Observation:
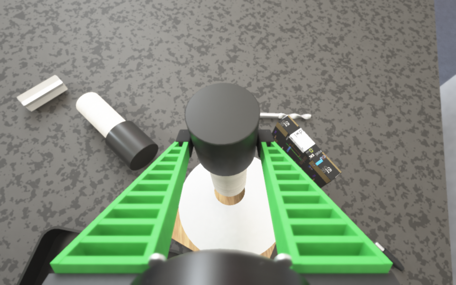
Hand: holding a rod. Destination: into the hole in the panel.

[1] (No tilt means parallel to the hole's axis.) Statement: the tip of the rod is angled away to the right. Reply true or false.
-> true

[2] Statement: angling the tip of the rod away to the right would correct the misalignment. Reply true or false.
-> false

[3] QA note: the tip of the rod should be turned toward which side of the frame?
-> Left
